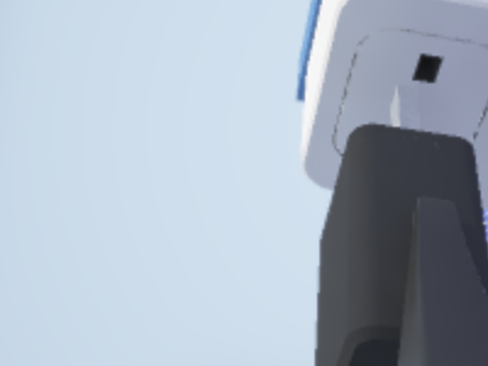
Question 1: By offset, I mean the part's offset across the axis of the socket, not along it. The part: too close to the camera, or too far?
Too close

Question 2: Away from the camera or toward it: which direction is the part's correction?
Away from the camera.

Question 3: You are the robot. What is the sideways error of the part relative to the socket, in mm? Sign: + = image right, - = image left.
-5.5 mm
